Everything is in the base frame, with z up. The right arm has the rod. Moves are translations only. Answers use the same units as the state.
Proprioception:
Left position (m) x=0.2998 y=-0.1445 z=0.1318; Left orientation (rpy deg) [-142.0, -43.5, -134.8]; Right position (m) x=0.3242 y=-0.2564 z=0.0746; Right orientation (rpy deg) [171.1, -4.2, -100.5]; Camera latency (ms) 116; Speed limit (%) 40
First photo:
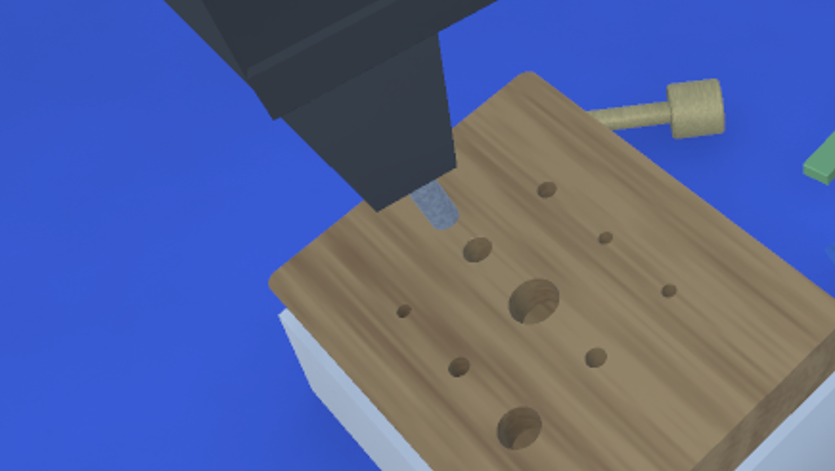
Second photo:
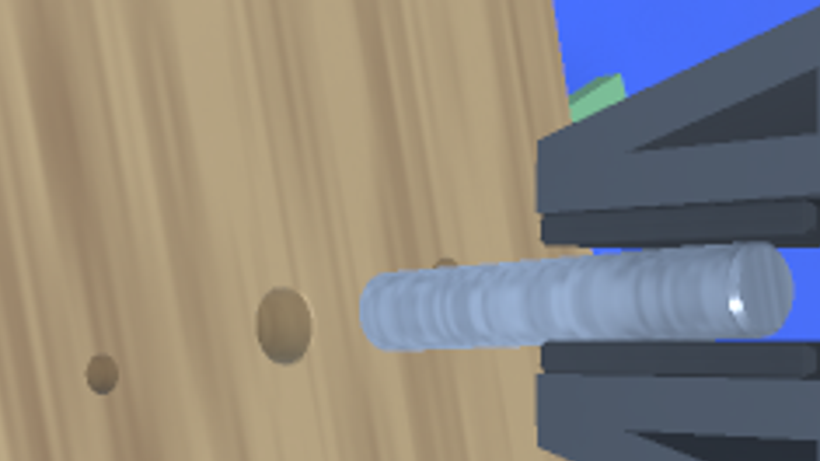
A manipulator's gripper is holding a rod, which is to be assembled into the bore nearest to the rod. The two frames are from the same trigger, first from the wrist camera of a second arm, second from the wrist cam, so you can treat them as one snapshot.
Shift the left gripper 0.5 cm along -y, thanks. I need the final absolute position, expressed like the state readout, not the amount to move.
x=0.2998 y=-0.1495 z=0.1318
